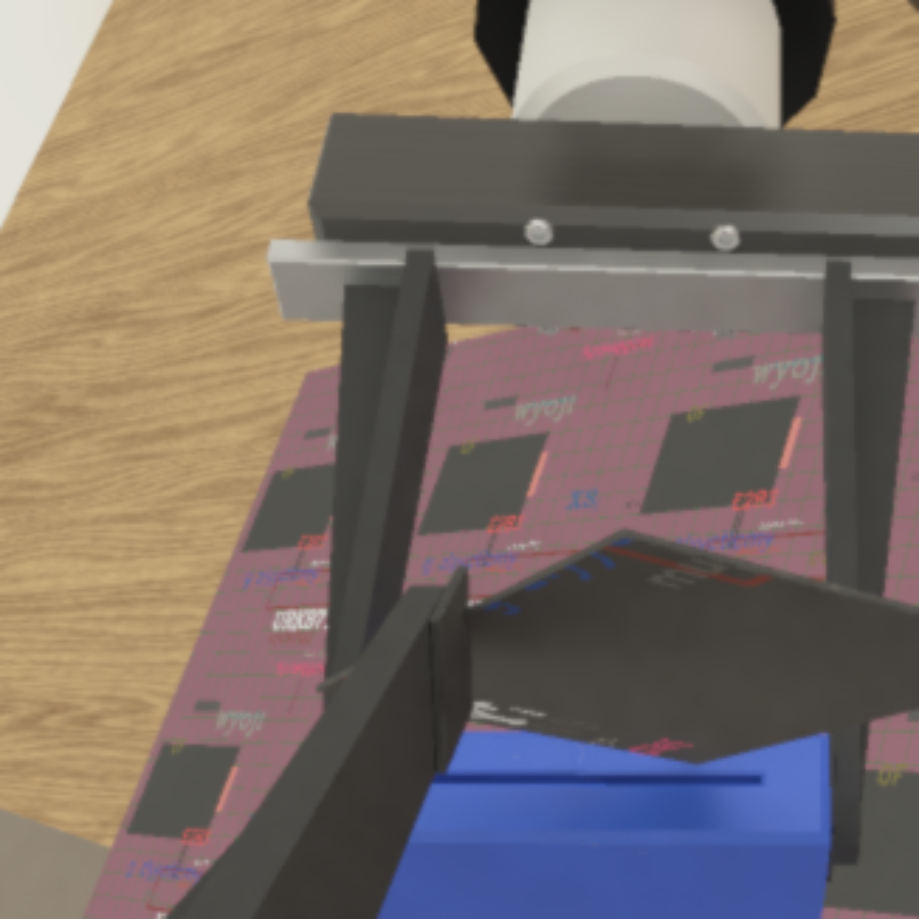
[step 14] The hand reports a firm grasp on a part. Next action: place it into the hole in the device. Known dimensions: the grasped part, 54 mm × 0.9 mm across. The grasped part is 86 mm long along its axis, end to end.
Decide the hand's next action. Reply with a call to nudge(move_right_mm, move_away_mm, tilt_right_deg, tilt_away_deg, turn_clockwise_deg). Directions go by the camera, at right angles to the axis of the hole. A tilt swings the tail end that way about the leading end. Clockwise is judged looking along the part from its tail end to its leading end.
nudge(4.8, -1.8, -25, 24, -1)

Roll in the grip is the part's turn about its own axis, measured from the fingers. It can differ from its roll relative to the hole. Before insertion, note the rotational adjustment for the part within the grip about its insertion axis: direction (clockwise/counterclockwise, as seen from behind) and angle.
Counterclockwise, 5°

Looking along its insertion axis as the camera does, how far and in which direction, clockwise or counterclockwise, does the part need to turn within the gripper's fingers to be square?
It needs to turn 5° counterclockwise in the fingers.
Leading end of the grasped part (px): [517, 727]
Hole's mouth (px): [565, 777]
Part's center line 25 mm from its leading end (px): [600, 699]
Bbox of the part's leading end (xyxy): [326, 686, 688, 763]
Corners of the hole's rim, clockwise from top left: [373, 771], [755, 774], [755, 784], [371, 781]
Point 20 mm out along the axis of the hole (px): [552, 712]
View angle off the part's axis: 24 degrees
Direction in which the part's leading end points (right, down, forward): [-0.57, 0.20, 0.80]
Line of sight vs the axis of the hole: 25 degrees
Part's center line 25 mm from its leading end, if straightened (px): [495, 634]
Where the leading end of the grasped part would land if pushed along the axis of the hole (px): [529, 774]
